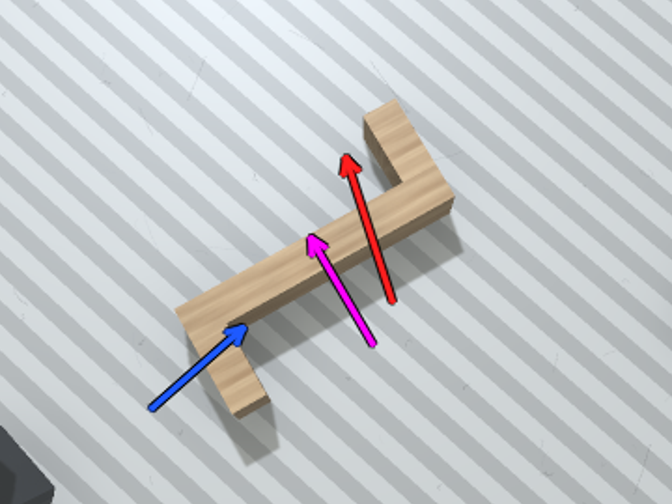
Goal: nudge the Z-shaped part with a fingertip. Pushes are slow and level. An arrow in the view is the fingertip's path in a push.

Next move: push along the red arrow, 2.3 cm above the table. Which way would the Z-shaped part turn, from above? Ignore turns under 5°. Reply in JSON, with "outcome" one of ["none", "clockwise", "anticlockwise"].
{"outcome": "anticlockwise"}
